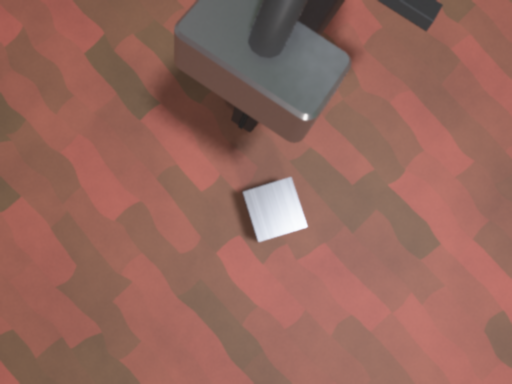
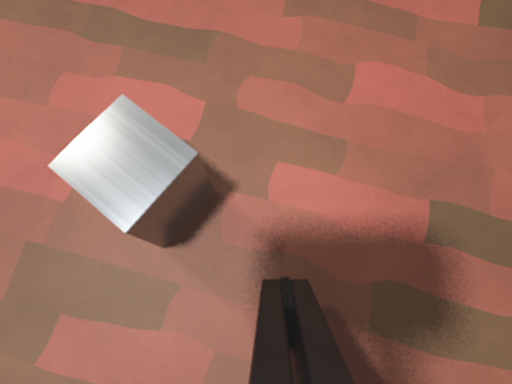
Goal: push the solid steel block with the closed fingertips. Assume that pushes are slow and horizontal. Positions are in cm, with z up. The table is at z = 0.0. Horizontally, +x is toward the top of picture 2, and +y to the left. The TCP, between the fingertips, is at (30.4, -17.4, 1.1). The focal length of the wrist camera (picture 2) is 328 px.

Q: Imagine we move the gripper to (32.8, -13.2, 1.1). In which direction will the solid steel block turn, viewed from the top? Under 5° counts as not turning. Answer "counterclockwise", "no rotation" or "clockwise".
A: clockwise

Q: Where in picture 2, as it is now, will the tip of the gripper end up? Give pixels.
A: (161, 225)

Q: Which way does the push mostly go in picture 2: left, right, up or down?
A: left

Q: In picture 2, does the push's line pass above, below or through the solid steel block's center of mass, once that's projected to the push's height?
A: Below it

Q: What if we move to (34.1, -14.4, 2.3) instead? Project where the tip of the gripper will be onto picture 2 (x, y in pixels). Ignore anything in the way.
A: (191, 179)
